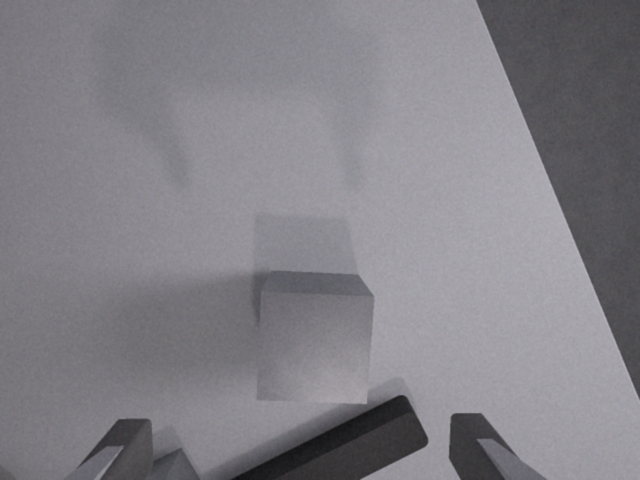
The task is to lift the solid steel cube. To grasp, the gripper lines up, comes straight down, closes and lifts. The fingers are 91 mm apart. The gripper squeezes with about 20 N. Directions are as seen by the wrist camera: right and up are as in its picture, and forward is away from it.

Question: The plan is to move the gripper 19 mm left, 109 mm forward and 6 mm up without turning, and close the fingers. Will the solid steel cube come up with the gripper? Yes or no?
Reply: No

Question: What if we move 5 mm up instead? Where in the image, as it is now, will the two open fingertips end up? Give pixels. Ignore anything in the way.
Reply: (153, 425) and (449, 419)

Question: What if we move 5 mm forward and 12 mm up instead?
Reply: (160, 397) and (443, 393)
